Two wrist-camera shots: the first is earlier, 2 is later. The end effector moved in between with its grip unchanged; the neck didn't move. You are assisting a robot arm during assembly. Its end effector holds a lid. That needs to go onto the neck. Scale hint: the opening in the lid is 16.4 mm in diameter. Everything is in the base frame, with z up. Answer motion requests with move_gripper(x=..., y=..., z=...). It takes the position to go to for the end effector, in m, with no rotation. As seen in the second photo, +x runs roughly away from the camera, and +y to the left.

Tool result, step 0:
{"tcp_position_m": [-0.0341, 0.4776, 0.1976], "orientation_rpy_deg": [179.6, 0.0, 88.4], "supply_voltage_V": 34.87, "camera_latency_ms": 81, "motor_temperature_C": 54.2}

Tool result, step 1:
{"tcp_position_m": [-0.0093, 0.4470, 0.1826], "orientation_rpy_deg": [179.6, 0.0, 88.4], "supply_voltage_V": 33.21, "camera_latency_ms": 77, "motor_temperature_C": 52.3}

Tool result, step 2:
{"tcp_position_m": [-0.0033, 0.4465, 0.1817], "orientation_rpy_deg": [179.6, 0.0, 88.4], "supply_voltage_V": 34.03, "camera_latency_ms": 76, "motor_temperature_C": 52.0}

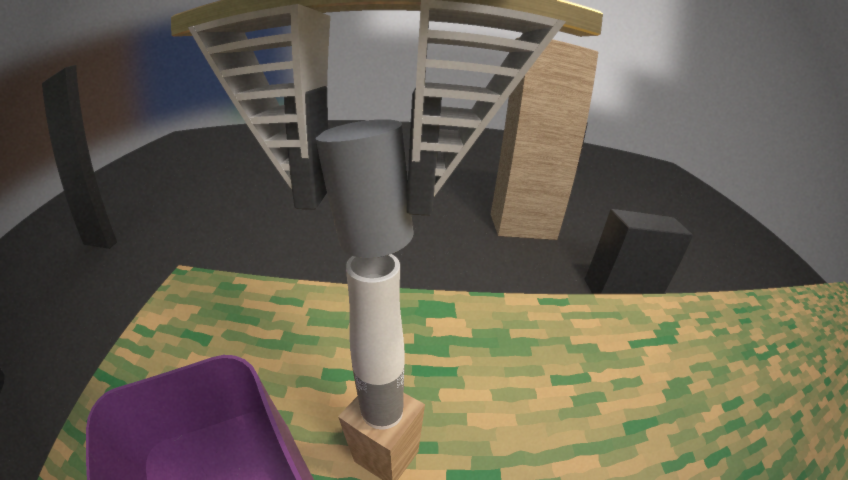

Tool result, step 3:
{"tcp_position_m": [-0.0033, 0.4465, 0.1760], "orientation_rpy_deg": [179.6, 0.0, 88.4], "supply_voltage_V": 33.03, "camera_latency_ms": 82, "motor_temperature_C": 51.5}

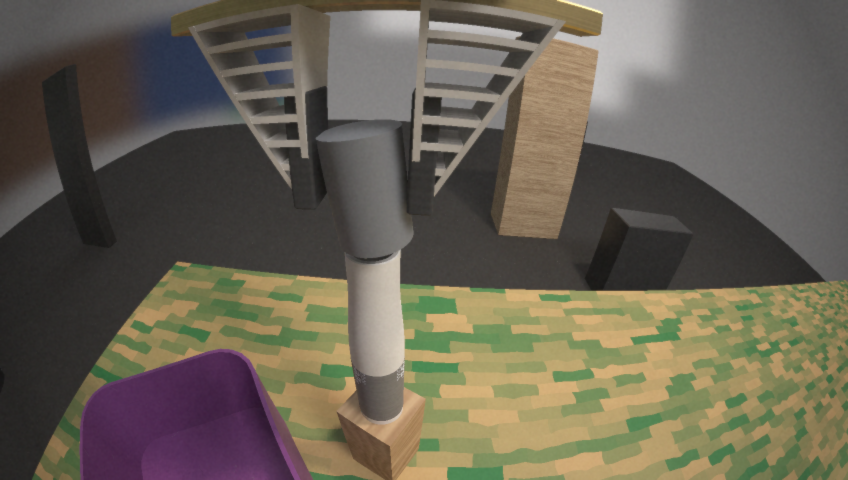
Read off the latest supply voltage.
33.03 V
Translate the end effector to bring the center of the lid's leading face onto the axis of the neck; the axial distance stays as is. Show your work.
Now at [-0.0033, 0.4465, 0.1760]
Move by [0.0005, 0.0013, 0.0000]
x: -0.0033 + 0.0005 = -0.0028
y: 0.4465 + 0.0013 = 0.4478
z: 0.1760 + 0.0000 = 0.1760
=> move_gripper(x=-0.0028, y=0.4478, z=0.1760)
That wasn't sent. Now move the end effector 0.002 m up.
move_gripper(x=-0.0033, y=0.4465, z=0.1780)
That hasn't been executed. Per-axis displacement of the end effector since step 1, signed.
[0.0060, -0.0005, -0.0066]
